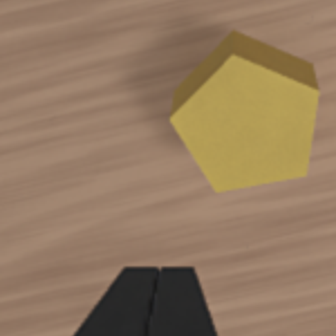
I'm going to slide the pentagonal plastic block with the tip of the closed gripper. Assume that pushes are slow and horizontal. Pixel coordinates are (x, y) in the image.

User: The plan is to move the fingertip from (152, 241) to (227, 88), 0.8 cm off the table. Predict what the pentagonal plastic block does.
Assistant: It slides, and turns clockwise by about 25° (seen from above).

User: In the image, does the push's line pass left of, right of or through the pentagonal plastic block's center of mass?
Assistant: Left of it

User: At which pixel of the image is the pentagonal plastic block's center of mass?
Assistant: (248, 112)

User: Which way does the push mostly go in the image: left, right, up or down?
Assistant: up
